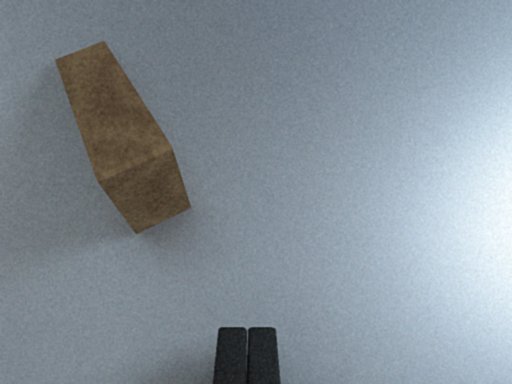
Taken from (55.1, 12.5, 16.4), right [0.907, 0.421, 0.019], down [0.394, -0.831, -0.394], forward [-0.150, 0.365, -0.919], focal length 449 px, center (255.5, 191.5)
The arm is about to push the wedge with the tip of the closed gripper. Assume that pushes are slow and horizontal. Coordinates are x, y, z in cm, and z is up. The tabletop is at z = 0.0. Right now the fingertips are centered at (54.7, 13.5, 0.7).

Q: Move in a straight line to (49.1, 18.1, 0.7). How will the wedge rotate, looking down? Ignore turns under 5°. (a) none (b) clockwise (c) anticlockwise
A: c

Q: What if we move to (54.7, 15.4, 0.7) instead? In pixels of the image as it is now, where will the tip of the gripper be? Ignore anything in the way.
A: (271, 296)

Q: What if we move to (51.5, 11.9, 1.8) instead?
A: (131, 349)
